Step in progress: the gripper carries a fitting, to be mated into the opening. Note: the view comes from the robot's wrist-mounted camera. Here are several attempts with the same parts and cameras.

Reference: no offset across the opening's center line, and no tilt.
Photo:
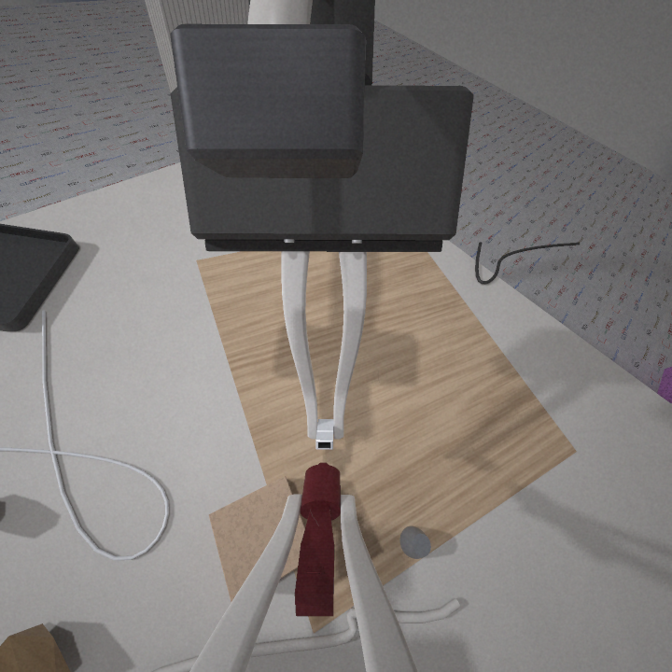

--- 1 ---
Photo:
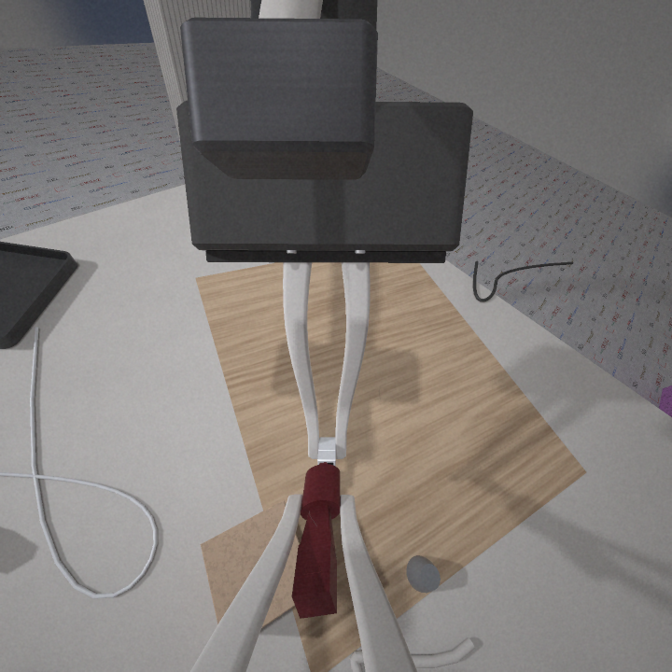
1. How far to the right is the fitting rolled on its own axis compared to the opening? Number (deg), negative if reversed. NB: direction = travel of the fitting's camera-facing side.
-13
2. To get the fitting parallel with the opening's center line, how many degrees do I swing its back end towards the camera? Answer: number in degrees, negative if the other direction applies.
4
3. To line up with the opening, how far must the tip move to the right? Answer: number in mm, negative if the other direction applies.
1.8
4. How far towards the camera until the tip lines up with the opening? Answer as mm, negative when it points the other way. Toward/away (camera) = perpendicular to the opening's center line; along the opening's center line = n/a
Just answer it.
-4.0
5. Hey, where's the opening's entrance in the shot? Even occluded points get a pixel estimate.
(326, 465)

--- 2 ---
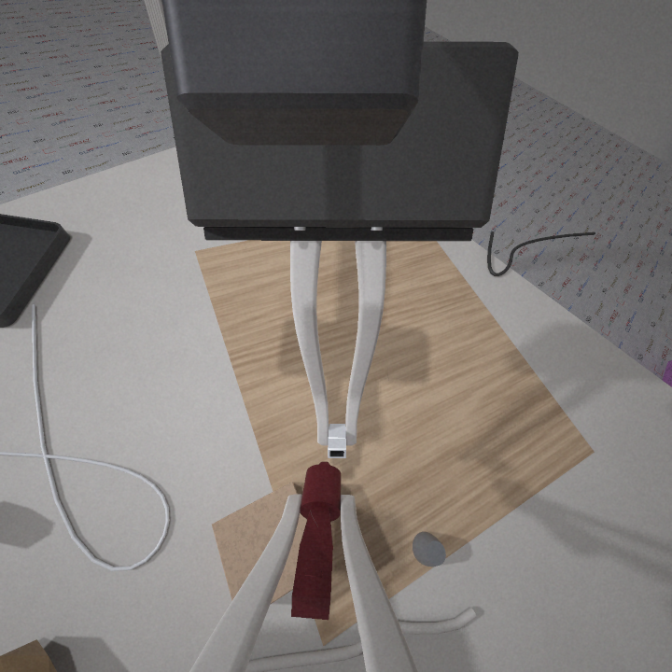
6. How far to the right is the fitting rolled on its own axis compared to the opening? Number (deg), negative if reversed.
4
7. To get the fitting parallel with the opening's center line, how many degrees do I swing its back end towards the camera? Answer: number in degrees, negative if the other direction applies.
0
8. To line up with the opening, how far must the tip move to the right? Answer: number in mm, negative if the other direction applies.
6.7
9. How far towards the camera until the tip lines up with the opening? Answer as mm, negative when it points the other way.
4.3
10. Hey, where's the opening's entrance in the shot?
(337, 453)

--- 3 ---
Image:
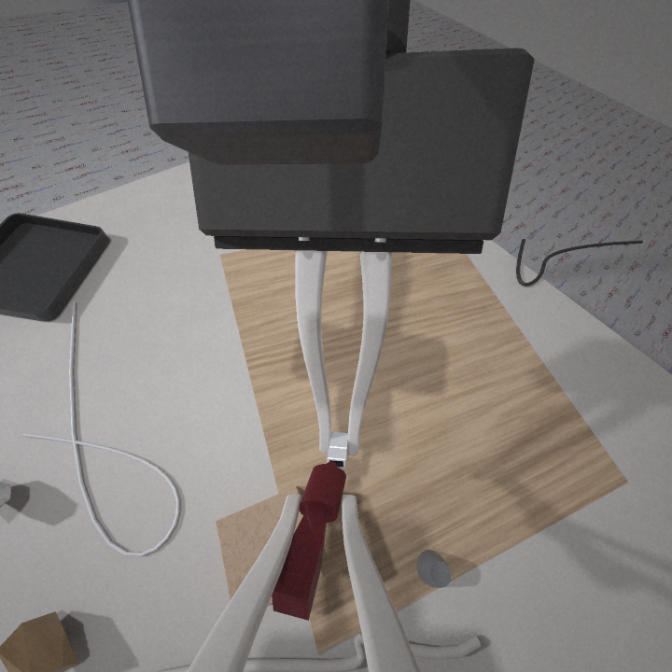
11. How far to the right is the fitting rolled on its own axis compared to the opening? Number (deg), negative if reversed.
-1
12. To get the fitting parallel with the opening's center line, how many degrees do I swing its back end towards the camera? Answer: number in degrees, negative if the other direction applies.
2
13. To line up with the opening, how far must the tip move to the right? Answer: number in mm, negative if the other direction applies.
2.2
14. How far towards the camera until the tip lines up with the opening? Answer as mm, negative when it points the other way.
-0.3
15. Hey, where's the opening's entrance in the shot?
(336, 463)

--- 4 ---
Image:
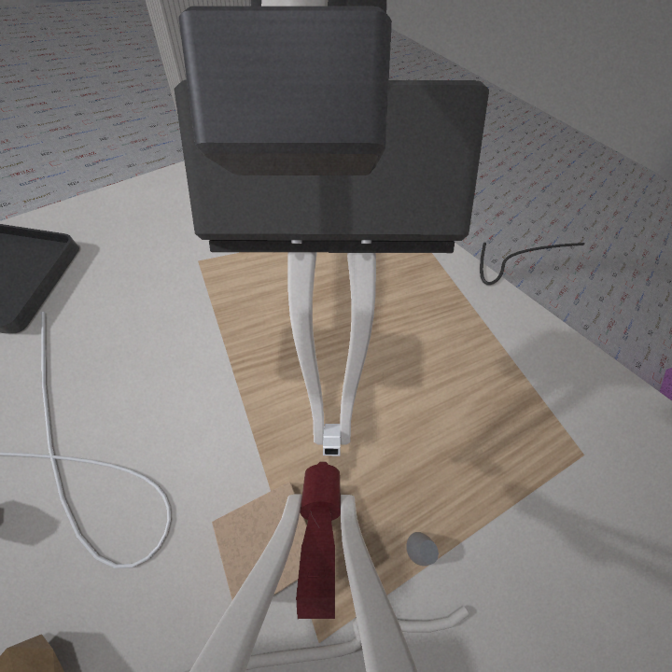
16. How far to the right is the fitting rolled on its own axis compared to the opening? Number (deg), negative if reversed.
0
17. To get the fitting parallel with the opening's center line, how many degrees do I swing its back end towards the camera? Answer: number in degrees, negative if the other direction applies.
2
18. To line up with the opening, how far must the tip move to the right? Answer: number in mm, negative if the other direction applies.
4.6
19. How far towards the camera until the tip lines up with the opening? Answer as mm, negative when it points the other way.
-0.9
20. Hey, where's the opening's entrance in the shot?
(331, 451)

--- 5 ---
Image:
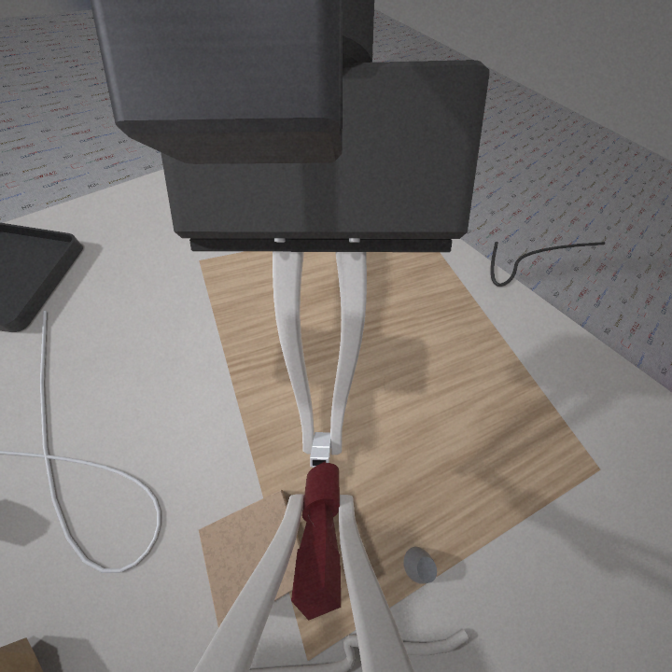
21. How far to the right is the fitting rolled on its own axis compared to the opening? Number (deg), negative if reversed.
-30
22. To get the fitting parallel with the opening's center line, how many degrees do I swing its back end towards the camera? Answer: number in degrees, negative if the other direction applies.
-1
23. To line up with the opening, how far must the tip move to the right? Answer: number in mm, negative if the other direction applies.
-2.2
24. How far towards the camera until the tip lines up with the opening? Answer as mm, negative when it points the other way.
0.1
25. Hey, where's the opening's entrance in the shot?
(319, 462)

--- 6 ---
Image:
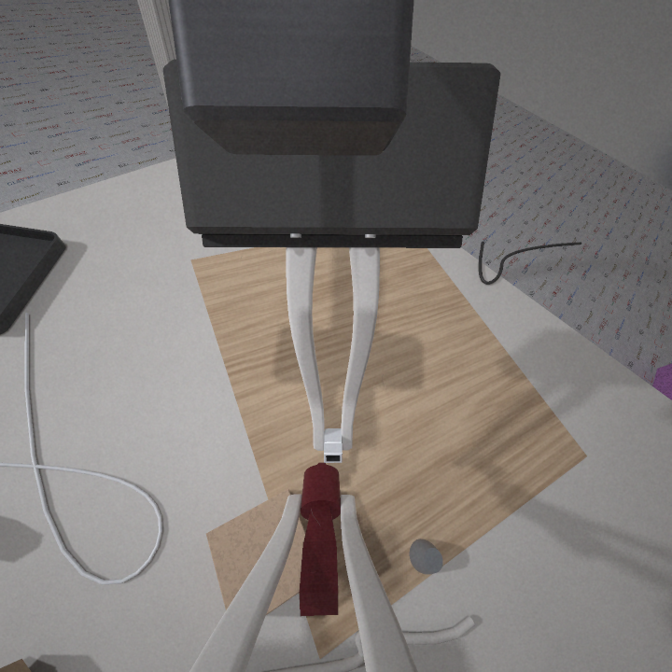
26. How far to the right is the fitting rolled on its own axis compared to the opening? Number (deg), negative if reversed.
0
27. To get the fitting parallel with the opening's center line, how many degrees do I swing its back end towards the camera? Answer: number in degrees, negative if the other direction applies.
0
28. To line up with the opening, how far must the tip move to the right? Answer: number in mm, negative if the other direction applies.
6.2
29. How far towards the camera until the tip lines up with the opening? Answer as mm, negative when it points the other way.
2.4
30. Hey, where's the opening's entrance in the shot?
(333, 458)

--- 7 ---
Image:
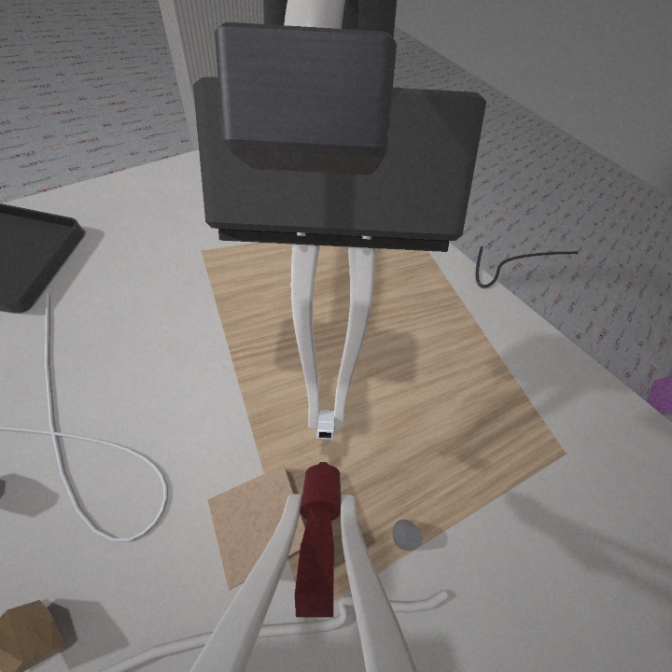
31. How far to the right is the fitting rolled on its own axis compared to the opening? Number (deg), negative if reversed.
-3
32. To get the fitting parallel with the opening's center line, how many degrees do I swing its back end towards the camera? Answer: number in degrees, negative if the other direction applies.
0
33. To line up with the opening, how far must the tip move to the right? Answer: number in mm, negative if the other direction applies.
0.0
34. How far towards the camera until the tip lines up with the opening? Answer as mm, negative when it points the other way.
2.5
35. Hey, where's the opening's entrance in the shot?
(325, 435)
